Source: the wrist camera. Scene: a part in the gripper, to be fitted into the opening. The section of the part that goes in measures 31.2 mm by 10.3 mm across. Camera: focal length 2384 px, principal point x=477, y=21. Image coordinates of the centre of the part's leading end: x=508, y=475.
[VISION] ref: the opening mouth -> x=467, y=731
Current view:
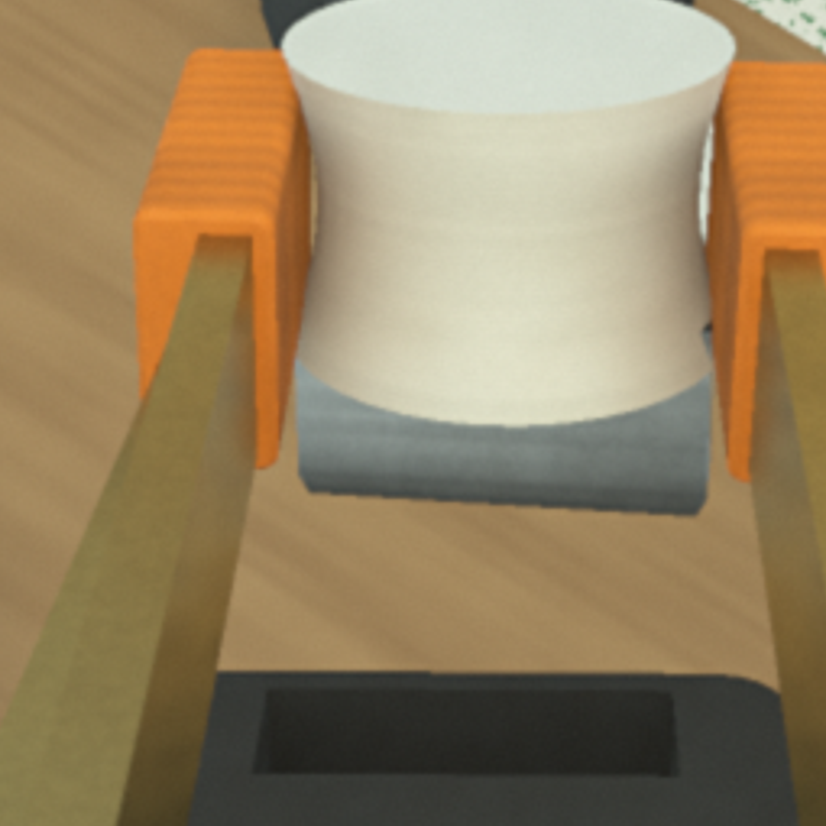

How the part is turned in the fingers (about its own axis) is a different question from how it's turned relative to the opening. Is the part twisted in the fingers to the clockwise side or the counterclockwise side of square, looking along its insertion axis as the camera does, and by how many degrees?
the clockwise side, 6 degrees
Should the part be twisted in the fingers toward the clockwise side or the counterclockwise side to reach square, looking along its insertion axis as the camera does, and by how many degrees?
the counterclockwise side, 6 degrees
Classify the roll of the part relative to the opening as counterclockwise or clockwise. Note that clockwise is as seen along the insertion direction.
clockwise
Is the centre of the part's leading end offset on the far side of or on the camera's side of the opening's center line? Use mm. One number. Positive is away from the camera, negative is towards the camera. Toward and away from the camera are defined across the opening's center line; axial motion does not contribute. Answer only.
+8.9
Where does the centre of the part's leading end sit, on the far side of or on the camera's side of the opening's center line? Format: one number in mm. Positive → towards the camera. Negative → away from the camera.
-8.9
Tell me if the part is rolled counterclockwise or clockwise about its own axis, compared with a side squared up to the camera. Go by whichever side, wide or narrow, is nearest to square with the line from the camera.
clockwise
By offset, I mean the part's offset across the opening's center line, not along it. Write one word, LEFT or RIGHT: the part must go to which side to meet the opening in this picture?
LEFT
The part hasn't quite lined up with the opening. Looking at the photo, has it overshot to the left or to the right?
It has overshot to the right.
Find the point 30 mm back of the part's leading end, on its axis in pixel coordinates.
x=508, y=111
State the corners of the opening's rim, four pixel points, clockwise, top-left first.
x=267, y=688, x=672, y=690, x=680, y=776, x=251, y=773
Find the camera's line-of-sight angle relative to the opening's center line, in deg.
55 degrees
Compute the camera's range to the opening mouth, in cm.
19.1 cm
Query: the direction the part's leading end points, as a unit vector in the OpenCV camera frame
[0.00, 0.96, 0.29]
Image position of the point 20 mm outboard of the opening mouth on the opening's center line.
x=465, y=499
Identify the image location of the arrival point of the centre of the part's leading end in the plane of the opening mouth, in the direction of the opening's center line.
x=509, y=665
